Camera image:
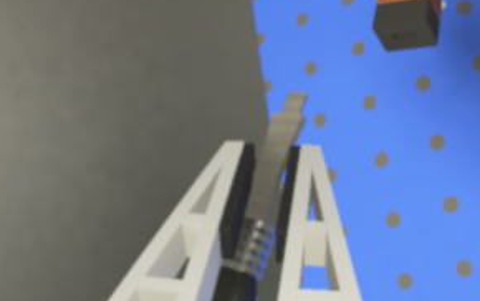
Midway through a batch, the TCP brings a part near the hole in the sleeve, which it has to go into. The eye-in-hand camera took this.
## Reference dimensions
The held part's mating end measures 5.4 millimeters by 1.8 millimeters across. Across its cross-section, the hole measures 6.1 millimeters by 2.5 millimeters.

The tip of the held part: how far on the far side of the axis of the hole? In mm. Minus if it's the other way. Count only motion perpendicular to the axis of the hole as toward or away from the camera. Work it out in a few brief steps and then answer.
Tip at (298, 93), hole at (405, 36)
Gap along the axis ≈ 14.8 mm
Pushed straight in, it lands at (310, 44)
Its miss has a component of 27.6 px farther from the camera
Scale that way ≈ 2.5 px/mm
Offset = 27.6 / 2.5 = 11.0 mm
=> 11.0

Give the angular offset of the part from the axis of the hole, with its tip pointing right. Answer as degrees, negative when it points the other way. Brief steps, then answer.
Tip at (298, 93)
30 mm back along its center line: (255, 209)
If it were straight, that would be at (268, 210)
The difference has a component of 14.0 px left
At about 4.6 px/mm, that's 14.0 / 4.6 = 3.0 mm
Its tail end leans asin(3.0 / 30) = 6° that way, so its tip points right
=> 6

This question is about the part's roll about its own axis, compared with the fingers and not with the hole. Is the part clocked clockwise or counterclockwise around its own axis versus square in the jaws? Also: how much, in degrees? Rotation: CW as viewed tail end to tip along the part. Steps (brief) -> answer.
Across its tip, its midline runs from (288, 93) to (307, 94)
Square in the fingers, that would run from (287, 90) to (308, 96)
So it's rolled about 26° counterclockwise
=> Counterclockwise, 26 degrees

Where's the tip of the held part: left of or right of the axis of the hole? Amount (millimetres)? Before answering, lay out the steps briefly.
Tip at (298, 93), hole at (405, 36)
Gap along the axis ≈ 14.8 mm
Pushed straight in, it lands at (310, 44)
Its miss has a component of 90.6 px left
Scale that way ≈ 4.14 px/mm
Offset = 90.6 / 4.14 = 21.9 mm
=> Left, 21.9 mm

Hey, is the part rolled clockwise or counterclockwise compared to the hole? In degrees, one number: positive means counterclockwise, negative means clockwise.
-1

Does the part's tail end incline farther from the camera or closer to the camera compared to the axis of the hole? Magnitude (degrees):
Farther, 4 degrees

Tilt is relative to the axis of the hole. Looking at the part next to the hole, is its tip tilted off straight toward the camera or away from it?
Its tip is tilted off toward the camera.

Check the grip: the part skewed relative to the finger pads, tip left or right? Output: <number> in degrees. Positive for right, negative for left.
14

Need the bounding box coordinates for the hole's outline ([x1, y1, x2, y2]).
[392, 31, 417, 40]

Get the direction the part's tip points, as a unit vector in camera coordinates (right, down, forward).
[0.29, -0.86, 0.41]

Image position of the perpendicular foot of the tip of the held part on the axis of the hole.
(397, 88)
